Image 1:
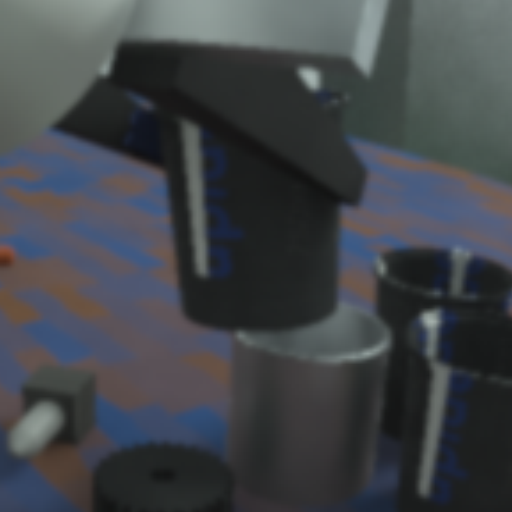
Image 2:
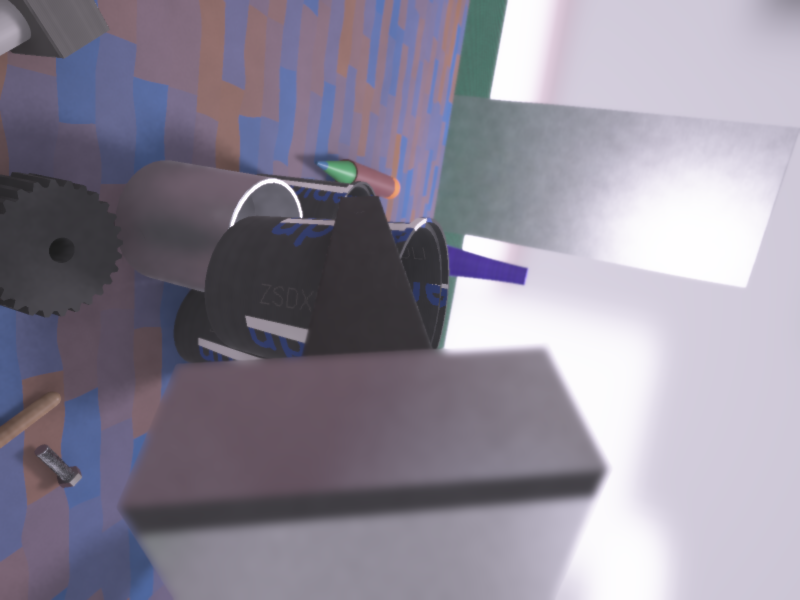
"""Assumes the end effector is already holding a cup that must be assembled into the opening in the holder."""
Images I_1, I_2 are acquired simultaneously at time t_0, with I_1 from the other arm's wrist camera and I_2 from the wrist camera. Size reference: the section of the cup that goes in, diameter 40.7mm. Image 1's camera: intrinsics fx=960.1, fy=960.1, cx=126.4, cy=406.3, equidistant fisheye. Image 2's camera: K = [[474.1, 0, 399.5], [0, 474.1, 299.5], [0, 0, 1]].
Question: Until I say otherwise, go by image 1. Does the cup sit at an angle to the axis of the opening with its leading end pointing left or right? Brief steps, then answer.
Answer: Leading end at (259, 305)
30 mm back along its center line: (254, 192)
If it were straight, that would be at (265, 193)
The difference has a component of 10.5 px left
At about 4.01 px/mm, that's 10.5 / 4.01 = 2.6 mm
Its rear end leans asin(2.6 / 30) = 5° that way, so its leading end points right
Answer: right

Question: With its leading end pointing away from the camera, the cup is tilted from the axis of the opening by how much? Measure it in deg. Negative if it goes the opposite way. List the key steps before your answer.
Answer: If it were straight, the cup would be seen about 69° from end-on
It's seen about 71° from end-on
Its rear end leans 71 - 69 = 2° away from the camera, so its leading end points towards the camera
Answer: -2

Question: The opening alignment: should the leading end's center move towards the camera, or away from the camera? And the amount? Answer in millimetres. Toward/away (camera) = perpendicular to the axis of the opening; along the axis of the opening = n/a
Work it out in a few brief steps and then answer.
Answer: Image 1: leading end at (259, 305), opening at (311, 326)
Image 2: leading end at (255, 283), opening at (269, 243)
Let g be the gap along the axis, d the offset away from image 1's camera, and s the offset to the right in image 1
s ≈ -14.5 mm
In image 1 it looks 4.1 mm out along the axis: 0.93 g + 0.37 d + 0.01 s = 4.1
In image 2 it looks 12.8 mm across the axis (down is positive): -0.88 d + 0.48 s = 12.8
Solving: g = 13.5 mm, d = -22.5 mm
Answer: away, 22.5 mm
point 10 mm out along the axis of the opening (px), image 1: (313, 293)
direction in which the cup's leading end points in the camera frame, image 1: [0.08, 0.91, 0.41]
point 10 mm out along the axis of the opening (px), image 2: (293, 248)
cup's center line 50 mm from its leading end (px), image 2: (408, 309)
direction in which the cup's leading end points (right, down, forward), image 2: [-0.92, -0.15, 0.36]
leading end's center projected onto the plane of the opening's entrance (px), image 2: (218, 274)
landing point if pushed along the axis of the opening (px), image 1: (256, 354)

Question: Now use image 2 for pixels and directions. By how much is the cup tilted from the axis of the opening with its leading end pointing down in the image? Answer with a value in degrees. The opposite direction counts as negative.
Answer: +4

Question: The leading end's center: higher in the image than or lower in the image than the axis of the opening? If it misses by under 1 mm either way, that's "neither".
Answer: lower

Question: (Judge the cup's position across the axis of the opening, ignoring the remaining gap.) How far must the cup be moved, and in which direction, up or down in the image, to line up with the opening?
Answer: 13.9 mm up

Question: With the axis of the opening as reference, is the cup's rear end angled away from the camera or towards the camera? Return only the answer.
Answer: towards

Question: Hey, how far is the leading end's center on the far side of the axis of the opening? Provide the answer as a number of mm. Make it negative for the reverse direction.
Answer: -23.0

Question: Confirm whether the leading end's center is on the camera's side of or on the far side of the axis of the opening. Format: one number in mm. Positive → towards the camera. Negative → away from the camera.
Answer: +23.0
